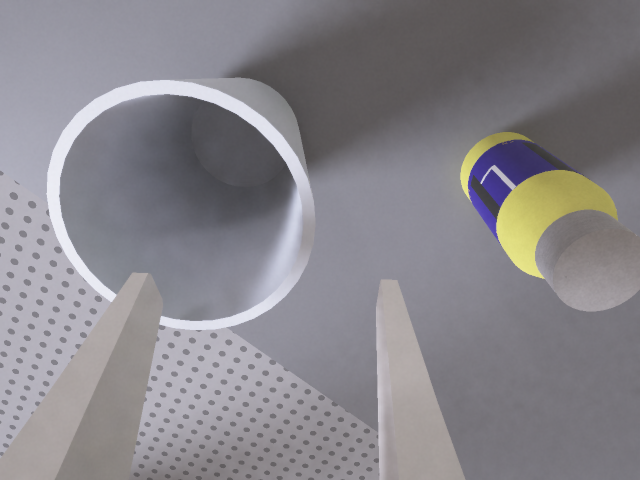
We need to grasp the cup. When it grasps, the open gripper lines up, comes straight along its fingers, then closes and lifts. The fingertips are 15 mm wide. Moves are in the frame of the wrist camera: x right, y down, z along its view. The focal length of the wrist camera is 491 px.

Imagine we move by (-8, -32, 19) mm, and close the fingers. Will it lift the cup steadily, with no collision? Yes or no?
Yes

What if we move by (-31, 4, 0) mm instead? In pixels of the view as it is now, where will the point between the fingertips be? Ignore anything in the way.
(152, 304)

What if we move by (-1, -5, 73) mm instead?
(282, 259)
